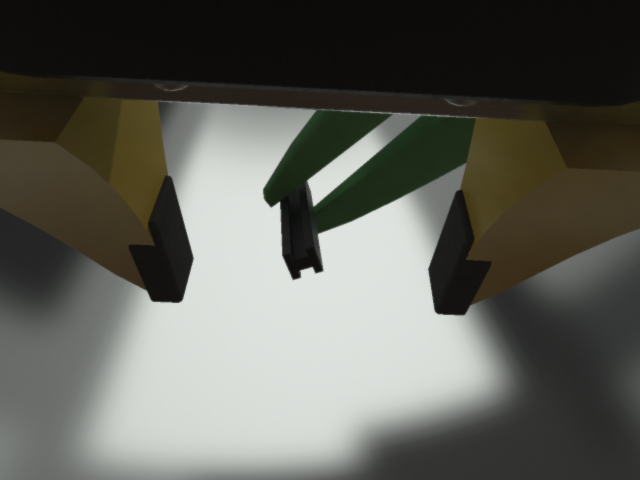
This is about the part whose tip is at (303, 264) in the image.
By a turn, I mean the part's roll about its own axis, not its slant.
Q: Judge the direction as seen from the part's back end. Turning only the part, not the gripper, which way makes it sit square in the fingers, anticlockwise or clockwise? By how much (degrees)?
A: 17° clockwise
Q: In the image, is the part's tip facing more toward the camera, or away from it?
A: Toward
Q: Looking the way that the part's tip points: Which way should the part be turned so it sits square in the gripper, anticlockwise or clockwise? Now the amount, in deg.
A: 17° clockwise
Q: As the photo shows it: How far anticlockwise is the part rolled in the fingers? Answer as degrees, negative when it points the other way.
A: -17
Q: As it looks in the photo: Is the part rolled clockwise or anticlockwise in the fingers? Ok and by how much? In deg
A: 17° clockwise
